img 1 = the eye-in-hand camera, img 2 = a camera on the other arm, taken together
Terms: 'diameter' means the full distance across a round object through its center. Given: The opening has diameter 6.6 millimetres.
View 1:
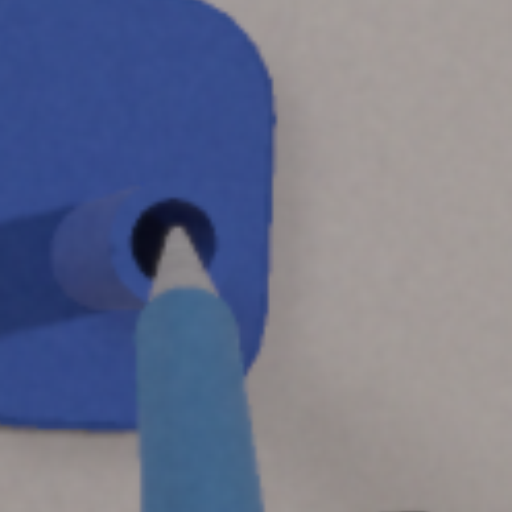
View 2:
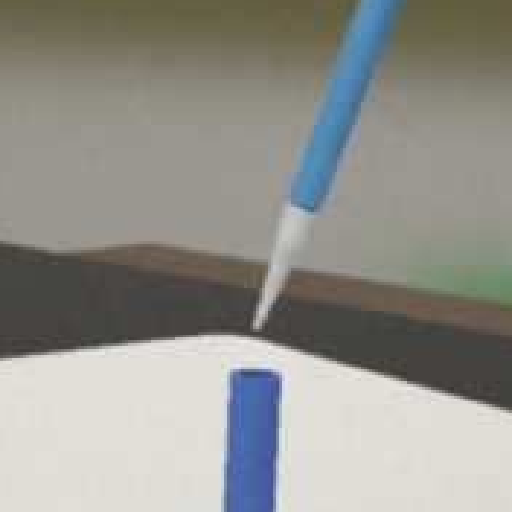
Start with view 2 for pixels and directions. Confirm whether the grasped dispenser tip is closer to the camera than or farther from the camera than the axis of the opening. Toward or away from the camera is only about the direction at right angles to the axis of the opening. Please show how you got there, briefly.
Tip at (256, 327), opening at (255, 374)
Gap along the axis ≈ 8.8 mm
Pushed straight in, it lands at (254, 375)
Its miss has a component of 1.3 px closer to the camera
Scale that way ≈ 1.23 px/mm
Offset = 1.3 / 1.23 = 1.1 mm
=> Closer
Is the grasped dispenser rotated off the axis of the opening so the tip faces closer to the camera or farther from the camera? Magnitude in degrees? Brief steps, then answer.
If it were straight, the grasped dispenser would be seen about 79° from end-on
It's seen about 75° from end-on
Its tail end leans 79 - 75 = 4° closer to the camera, so its tip points farther from the camera
=> Farther, 4°
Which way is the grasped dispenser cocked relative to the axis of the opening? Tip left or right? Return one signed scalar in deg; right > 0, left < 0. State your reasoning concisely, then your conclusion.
Tip at (256, 327)
50 mm back along its center line: (354, 71)
If it were straight, that would be at (270, 53)
The difference has a component of 84.0 px right
At about 5.6 px/mm, that's 84.0 / 5.6 = 15.0 mm
Its tail end leans asin(15.0 / 50) = 17° that way, so its tip points left
=> -17
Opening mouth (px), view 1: (173, 242)
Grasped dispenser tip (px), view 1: (176, 234)
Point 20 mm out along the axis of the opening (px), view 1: (215, 235)
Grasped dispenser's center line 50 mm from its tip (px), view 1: (198, 469)
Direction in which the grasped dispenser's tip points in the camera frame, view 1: [-0.05, -0.13, 0.99]
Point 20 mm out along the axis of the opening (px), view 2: (261, 266)
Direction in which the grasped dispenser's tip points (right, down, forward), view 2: [-0.36, 0.93, 0.13]
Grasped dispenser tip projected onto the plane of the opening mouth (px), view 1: (160, 237)
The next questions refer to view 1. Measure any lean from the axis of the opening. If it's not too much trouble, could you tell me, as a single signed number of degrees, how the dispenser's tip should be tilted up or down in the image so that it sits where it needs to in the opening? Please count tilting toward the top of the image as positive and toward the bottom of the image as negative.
-17°
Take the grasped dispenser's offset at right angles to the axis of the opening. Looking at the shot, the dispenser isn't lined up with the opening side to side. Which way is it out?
Left
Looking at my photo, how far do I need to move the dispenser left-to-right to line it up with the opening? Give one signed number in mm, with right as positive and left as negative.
+1.0 mm
